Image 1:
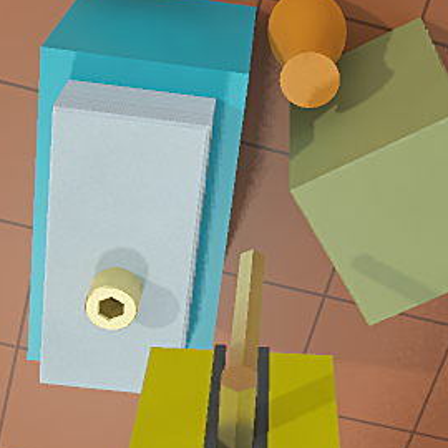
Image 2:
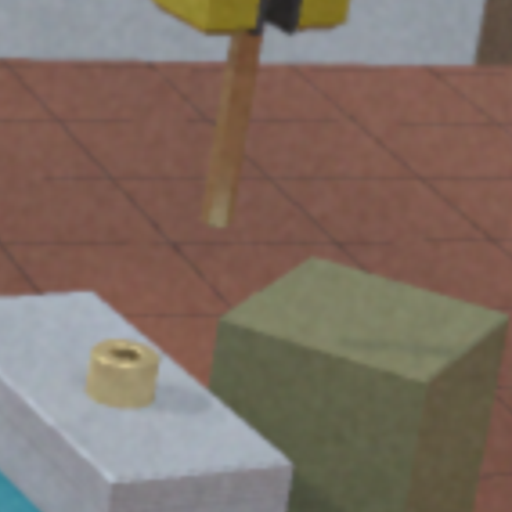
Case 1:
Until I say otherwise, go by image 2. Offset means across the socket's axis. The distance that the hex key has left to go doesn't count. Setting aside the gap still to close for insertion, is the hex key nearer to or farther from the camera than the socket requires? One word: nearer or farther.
farther

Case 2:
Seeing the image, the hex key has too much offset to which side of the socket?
The right

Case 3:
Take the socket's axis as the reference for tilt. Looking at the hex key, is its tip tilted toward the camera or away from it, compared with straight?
away

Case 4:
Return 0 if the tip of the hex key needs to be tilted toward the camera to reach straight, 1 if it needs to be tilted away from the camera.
0

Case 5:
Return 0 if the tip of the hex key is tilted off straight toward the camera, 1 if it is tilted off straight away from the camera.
1
